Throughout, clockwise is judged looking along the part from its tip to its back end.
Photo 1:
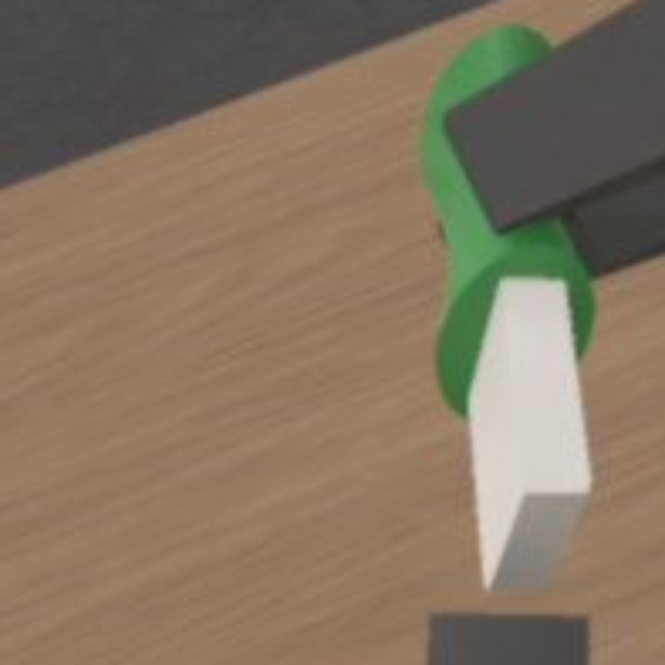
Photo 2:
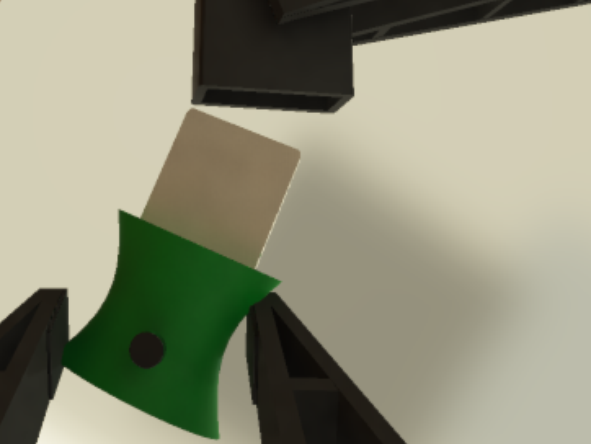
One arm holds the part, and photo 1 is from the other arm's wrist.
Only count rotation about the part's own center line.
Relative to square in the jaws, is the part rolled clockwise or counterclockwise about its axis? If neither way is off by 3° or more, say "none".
Clockwise
